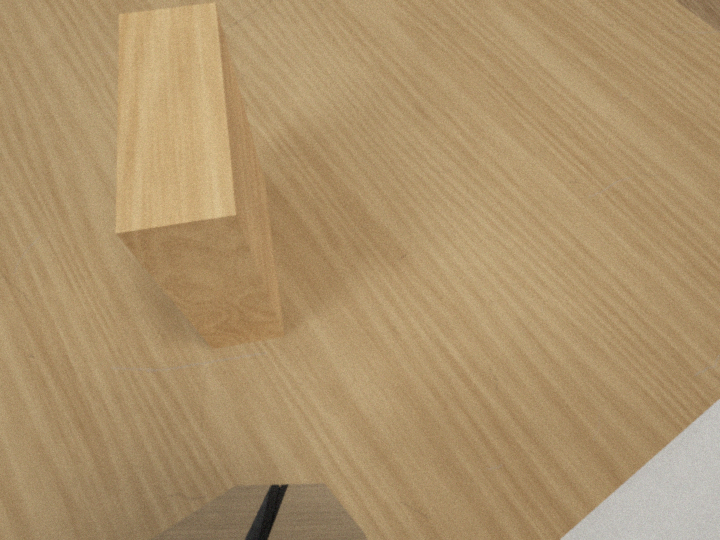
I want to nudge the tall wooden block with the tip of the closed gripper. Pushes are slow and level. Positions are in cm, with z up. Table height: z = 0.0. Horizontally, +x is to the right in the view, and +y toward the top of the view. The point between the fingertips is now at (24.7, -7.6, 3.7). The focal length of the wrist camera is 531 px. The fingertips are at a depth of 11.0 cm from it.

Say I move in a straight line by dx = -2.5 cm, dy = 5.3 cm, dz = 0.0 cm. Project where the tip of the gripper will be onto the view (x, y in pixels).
(193, 271)

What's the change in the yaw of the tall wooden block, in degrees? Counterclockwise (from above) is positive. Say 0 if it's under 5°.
-10

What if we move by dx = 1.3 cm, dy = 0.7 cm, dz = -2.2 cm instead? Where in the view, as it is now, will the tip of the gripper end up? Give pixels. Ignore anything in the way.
(344, 476)
